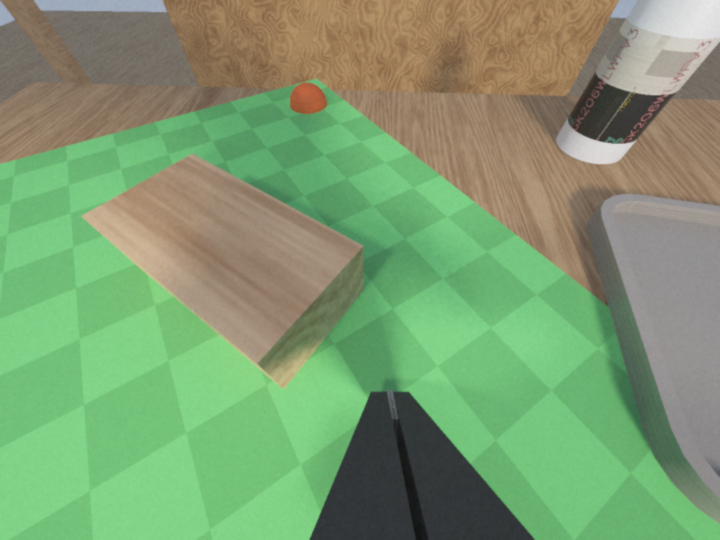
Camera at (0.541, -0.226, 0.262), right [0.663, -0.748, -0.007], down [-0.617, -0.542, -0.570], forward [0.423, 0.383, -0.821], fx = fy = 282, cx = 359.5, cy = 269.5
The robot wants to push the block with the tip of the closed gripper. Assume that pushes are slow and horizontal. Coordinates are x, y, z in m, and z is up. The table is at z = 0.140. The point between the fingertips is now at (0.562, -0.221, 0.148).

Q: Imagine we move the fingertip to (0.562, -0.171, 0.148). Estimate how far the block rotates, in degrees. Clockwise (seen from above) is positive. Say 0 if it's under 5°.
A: 0

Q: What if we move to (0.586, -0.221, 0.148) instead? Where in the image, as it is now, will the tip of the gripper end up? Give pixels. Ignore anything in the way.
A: (425, 355)
